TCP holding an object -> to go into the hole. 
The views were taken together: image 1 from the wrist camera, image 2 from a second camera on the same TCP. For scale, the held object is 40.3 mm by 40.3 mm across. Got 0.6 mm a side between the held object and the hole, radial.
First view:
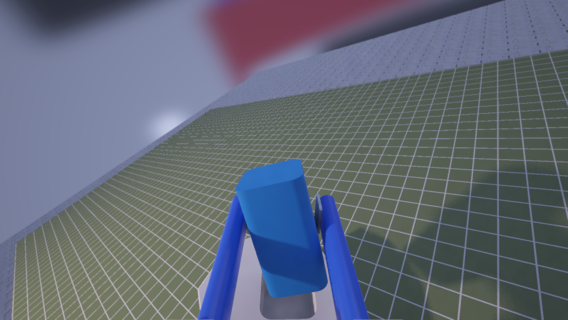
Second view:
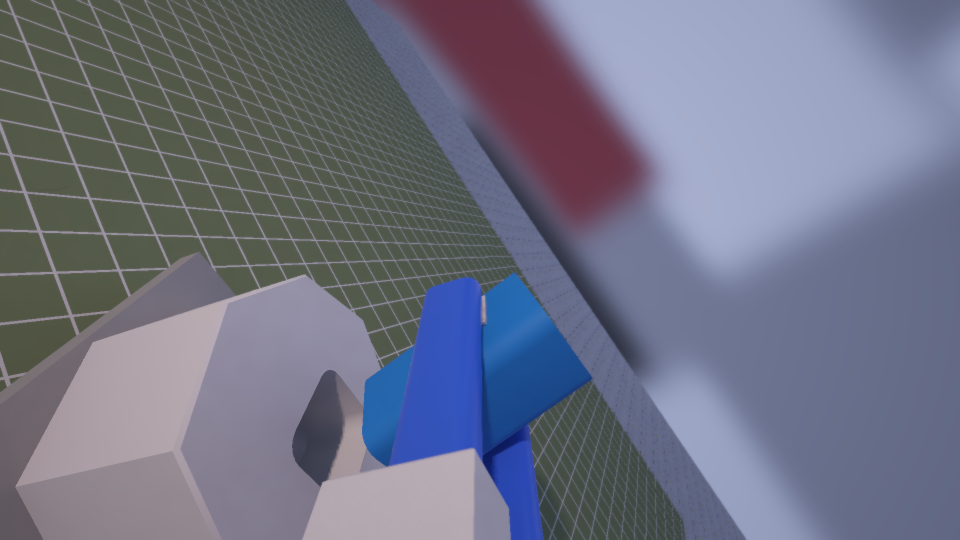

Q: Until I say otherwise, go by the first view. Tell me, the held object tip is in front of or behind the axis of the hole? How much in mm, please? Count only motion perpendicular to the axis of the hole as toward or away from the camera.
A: 0.6 mm behind
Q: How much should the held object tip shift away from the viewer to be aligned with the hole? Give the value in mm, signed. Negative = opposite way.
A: -0.6
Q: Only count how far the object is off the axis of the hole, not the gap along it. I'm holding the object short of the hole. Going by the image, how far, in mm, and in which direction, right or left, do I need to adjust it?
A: 6.8 mm, left
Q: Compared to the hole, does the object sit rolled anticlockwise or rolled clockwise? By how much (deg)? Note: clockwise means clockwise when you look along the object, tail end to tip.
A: 1.0° clockwise
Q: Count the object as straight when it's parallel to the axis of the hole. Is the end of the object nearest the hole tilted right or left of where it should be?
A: right
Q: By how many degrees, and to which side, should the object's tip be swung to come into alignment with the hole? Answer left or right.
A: 14.9 degrees, left
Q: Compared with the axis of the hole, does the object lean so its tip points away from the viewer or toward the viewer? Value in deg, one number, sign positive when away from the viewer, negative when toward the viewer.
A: -15.6
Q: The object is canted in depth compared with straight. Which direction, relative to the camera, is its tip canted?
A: Toward the camera
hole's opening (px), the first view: (287, 289)
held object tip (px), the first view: (297, 270)
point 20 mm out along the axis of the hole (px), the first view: (287, 274)
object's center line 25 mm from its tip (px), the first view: (289, 241)
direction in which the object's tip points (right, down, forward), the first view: [0.24, 0.93, 0.26]
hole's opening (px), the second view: (337, 433)
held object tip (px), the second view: (397, 432)
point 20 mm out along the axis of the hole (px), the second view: (381, 424)
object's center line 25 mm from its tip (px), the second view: (447, 397)
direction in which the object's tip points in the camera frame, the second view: [-0.81, 0.59, 0.06]
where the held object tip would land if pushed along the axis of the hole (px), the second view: (346, 443)
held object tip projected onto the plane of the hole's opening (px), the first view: (296, 288)
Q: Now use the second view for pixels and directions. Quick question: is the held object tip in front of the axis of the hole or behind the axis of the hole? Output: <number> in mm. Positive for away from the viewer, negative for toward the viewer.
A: 5.2
